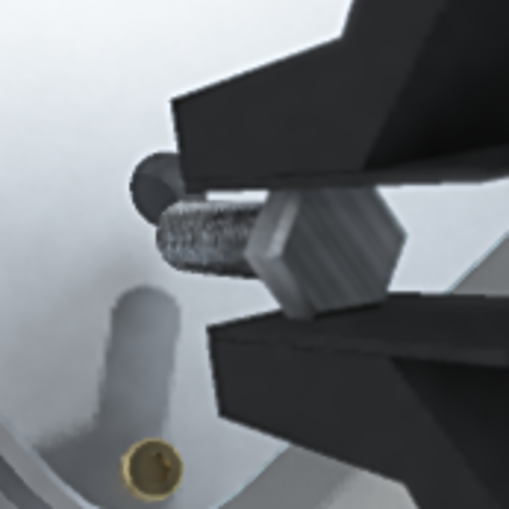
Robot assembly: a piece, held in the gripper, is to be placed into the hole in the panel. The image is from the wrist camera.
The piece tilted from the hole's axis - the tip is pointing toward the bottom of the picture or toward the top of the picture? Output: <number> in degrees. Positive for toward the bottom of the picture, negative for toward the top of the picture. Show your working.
Tip at [187, 235]
20 mm back along its center line: [314, 244]
If it were straight, that would be at [295, 161]
The difference has a component of 77.9 px toward the bottom of the picture
At about 16.7 px/mm, that's 77.9 / 16.7 = 4.7 mm
Its tail end leans asin(4.7 / 20) = 14° that way, so its tip points toward the top of the picture
Answer: -14
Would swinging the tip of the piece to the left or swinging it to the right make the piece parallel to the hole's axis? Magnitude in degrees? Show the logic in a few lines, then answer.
Tip at [187, 235]
20 mm back along its center line: [314, 244]
If it were straight, that would be at [295, 161]
The difference has a component of 23.6 px to the right
At about 16.14 px/mm, that's 23.6 / 16.14 = 1.5 mm
Its tail end leans asin(1.5 / 20) = 4° that way, so its tip points to the left
Answer: 4° right
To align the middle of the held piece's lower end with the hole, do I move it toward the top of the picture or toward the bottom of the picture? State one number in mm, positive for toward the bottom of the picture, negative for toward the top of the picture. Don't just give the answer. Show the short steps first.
Tip at [187, 235], hole at [169, 190]
Gap along the axis ≈ 5.4 mm
Pushed straight in, it lands at [164, 252]
Its miss has a component of 62.3 px toward the bottom of the picture
Scale that way ≈ 13.7 px/mm
Offset = 62.3 / 13.7 = 4.5 mm
Answer: -4.5
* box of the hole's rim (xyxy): [130, 151, 207, 230]
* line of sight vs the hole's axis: 23°
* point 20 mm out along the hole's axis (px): [267, 112]
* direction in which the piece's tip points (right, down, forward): [-0.46, -0.04, 0.89]
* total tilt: 14°
